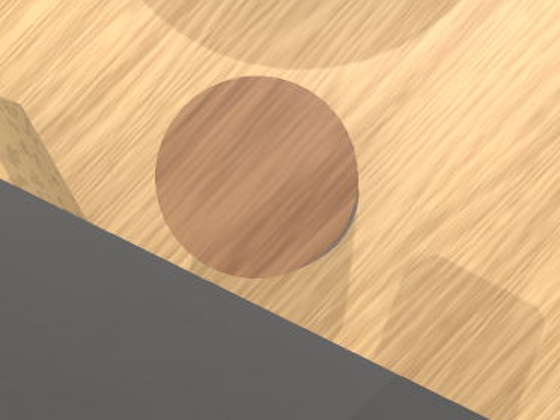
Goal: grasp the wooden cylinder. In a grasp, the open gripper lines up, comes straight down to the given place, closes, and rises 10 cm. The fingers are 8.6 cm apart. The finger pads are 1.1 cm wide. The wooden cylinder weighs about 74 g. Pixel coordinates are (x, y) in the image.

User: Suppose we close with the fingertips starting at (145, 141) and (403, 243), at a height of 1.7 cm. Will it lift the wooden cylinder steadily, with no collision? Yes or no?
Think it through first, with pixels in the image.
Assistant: Way in: clear.
The fingers overlap it by 4.4 cm from their tips.
Width at the pads: 5.0 cm
Once gripped, the pads press on it head-on.
Weight: about 74 g
Center of mass: (271, 185), 0.2 cm horizontally from the middle of where it's gripped
The pads can hold that.
Answer: Yes
